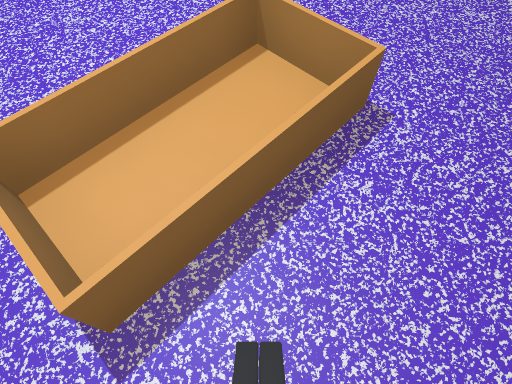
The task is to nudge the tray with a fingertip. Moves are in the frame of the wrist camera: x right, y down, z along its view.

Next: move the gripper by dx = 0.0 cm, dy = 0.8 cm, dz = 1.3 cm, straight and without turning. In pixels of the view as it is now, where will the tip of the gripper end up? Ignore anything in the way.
(258, 363)

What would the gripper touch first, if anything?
Nothing

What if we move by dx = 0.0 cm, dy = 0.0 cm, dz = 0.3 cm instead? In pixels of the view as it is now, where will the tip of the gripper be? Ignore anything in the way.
(258, 356)
